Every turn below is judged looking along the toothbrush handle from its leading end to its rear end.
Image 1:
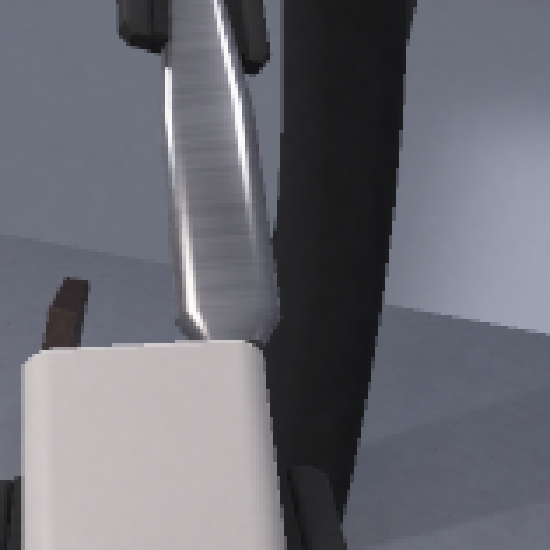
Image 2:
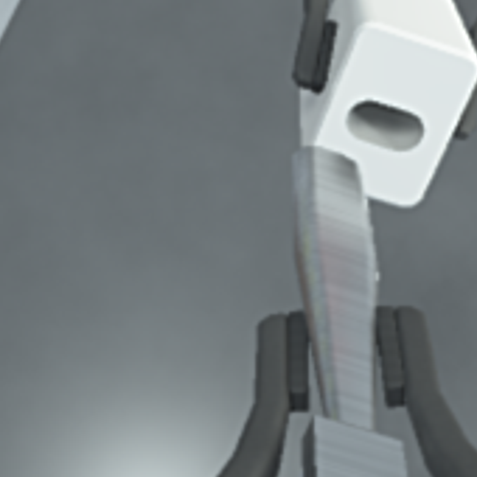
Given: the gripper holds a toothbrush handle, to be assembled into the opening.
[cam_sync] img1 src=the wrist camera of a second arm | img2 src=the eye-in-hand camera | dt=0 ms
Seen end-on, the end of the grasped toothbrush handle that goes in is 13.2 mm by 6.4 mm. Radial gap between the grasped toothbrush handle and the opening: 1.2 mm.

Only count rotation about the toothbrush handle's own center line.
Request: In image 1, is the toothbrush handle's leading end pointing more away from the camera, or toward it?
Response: toward
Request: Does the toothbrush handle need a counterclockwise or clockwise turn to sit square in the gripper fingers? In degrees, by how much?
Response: clockwise, 25 degrees
